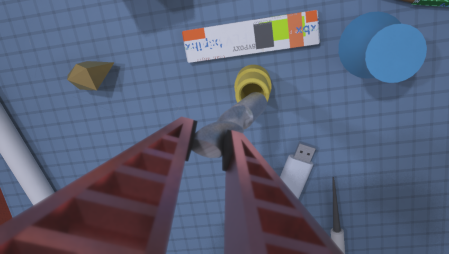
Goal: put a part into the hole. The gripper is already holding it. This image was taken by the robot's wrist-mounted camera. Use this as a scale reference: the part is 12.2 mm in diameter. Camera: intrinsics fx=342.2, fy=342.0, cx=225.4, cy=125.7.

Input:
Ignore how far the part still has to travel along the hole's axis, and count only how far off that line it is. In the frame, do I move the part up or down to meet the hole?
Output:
up

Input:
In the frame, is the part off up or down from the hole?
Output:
down

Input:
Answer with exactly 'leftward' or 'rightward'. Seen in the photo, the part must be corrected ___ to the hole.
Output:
leftward

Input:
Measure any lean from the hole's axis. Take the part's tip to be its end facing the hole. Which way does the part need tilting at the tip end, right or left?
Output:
Left

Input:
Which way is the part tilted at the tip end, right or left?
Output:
Right

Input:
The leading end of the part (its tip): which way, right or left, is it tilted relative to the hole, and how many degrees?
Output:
Right, 12°

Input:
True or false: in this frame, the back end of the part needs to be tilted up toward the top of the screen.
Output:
False

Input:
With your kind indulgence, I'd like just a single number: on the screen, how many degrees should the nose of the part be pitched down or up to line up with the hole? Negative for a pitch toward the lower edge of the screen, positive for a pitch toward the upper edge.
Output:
+4°
